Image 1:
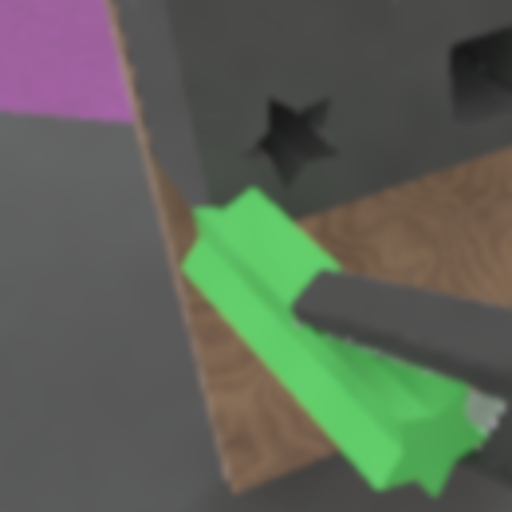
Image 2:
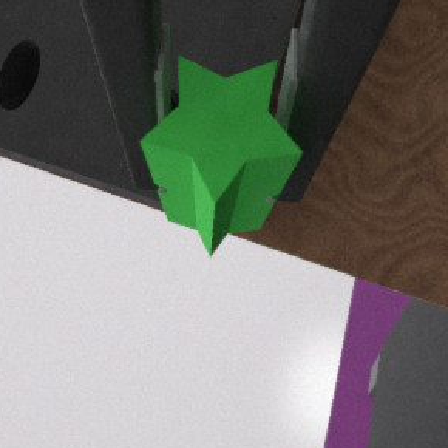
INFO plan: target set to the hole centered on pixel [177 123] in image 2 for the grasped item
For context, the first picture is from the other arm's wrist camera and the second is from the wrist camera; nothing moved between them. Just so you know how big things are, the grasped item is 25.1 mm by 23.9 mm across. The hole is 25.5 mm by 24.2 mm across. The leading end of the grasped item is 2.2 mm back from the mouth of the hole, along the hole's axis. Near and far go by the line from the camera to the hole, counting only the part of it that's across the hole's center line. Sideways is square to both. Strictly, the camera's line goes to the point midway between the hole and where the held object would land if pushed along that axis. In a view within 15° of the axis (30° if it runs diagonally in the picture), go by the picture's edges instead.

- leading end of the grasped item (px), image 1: (228, 236)
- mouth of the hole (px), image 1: (293, 139)
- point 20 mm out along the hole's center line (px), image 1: (328, 175)
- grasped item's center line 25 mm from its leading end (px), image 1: (278, 287)
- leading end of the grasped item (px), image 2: (214, 210)
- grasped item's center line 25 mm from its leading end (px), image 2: (215, 194)
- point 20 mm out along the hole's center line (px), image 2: (169, 108)
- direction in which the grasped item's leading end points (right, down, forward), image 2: [0.16, 0.20, 0.97]
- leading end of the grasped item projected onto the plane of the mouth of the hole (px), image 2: (214, 211)
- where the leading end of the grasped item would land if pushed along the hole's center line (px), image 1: (225, 232)

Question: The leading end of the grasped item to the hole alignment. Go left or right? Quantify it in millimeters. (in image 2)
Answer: 10 mm left

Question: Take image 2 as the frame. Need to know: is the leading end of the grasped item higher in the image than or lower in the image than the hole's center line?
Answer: lower

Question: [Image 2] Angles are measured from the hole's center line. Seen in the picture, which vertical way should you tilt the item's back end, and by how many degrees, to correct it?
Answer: Down, 5°

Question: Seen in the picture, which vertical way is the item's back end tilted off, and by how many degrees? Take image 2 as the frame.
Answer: Up, 5°

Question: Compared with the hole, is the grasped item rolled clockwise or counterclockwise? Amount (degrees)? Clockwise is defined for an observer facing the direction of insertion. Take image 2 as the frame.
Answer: 14 degrees counterclockwise

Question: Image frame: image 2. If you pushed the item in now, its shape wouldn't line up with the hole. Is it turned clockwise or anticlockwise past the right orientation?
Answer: It's turned anticlockwise past it.

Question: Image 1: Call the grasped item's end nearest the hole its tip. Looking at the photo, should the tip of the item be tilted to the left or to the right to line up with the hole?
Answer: To the right.

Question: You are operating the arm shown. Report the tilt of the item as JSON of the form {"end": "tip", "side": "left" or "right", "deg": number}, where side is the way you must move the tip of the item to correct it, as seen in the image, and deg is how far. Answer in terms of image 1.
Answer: {"end": "tip", "side": "right", "deg": 5}
